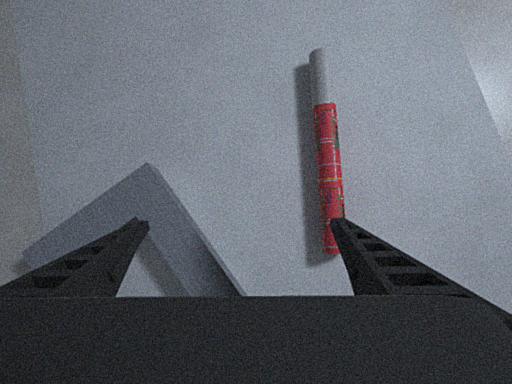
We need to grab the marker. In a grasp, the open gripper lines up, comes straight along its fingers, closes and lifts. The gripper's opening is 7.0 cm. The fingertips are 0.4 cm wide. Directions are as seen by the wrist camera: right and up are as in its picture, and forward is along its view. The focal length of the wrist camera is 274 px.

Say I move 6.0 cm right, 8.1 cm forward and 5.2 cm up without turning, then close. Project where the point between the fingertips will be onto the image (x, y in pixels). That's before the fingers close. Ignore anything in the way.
(333, 134)

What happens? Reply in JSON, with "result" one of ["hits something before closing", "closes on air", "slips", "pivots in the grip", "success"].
{"result": "success"}

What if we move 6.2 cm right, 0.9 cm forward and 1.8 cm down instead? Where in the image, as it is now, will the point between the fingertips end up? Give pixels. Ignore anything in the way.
(388, 263)

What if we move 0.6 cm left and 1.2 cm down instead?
(223, 254)
